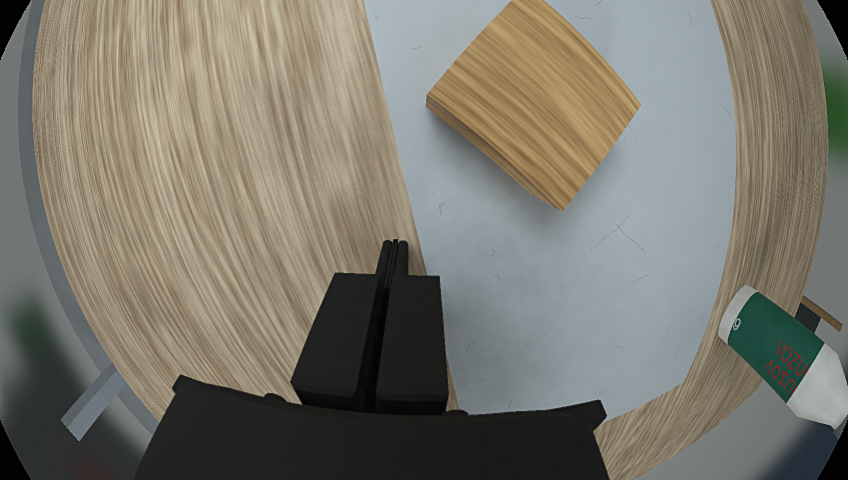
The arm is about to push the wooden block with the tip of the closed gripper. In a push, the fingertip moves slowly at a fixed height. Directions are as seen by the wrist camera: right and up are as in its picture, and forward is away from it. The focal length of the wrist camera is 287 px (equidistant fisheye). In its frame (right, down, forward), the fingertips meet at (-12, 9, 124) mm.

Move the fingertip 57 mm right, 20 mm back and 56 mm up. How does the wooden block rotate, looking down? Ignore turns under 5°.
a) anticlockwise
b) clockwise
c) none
a

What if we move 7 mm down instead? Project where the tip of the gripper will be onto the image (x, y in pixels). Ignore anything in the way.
(396, 276)

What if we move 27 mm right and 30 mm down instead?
(456, 327)

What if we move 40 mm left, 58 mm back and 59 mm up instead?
(253, 76)

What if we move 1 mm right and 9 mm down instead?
(397, 281)
